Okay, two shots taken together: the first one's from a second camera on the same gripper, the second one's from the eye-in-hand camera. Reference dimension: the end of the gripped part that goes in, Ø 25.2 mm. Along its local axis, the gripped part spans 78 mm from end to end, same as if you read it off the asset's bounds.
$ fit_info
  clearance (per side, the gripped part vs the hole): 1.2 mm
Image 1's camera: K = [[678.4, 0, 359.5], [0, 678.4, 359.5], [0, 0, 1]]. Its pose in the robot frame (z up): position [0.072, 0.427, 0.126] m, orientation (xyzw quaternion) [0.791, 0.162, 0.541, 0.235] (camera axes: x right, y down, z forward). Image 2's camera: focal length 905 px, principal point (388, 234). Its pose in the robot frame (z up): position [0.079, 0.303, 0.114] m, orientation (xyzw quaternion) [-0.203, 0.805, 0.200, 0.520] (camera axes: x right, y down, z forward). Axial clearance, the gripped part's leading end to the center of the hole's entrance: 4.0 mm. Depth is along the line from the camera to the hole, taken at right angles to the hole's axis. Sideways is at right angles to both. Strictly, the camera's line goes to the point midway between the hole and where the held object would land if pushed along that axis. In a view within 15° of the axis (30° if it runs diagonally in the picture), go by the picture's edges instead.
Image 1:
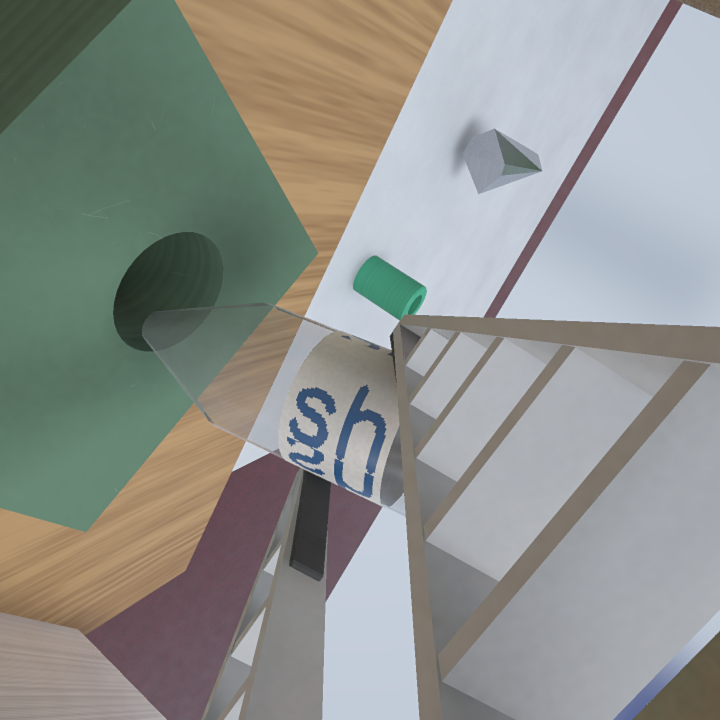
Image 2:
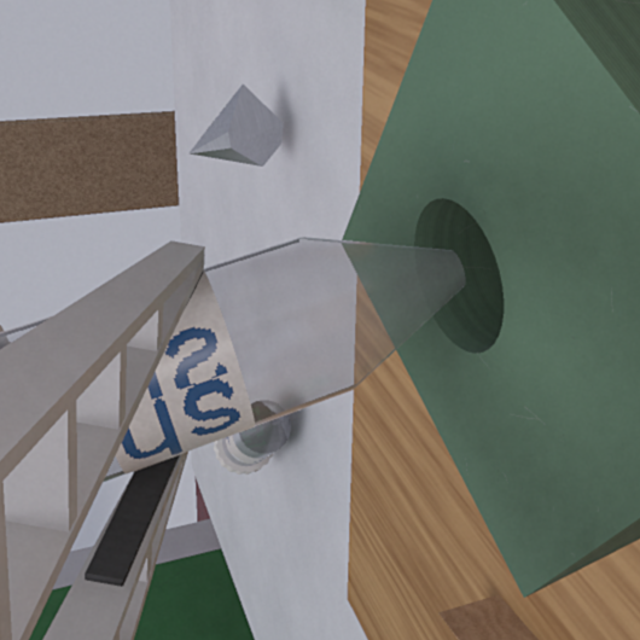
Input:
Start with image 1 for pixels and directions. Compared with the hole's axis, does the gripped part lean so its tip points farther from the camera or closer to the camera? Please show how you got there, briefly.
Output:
If it were straight, the gripped part would be seen about 49° from end-on
It's seen about 53° from end-on
Its tail end leans 53 - 49 = 4° farther from the camera, so its tip points closer to the camera
So: Closer
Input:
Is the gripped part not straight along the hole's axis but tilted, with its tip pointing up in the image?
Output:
No
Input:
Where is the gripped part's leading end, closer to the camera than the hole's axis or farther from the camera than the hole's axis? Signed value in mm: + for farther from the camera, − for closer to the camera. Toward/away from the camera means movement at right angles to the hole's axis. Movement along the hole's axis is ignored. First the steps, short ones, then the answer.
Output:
Image 1: tip at (153, 326), hole at (171, 293)
Image 2: tip at (456, 268), hole at (456, 276)
Let g be the gap along the axis, d the offset away from image 1's camera, and s the offset downward in image 1
s ≈ 7.5 mm
In image 1 it looks 1.0 mm out along the axis: 0.75 g + 0.66 d - 0.02 s = 1.0
In image 2 it looks -1.2 mm across the axis (down is positive): -0.88 d - 0.48 s = -1.2
Solving: g = 3.9 mm, d = -2.7 mm
So: -2.7
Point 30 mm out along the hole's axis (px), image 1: (272, 366)
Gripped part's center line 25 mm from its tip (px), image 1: (256, 370)
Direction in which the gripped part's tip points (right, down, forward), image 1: [-0.87, -0.35, 0.35]
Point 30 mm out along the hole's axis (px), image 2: (297, 323)
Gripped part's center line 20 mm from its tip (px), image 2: (342, 307)
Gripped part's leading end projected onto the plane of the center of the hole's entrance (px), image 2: (477, 262)
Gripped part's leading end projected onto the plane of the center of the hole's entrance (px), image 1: (141, 316)
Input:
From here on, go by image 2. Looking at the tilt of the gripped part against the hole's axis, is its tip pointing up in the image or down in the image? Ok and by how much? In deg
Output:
2 degrees up
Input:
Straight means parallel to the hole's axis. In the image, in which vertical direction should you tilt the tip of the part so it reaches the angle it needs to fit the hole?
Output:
Down
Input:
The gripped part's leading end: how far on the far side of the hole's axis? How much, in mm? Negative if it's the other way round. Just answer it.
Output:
-7.9
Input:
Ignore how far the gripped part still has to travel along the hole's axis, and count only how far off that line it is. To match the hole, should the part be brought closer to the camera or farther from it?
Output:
Farther
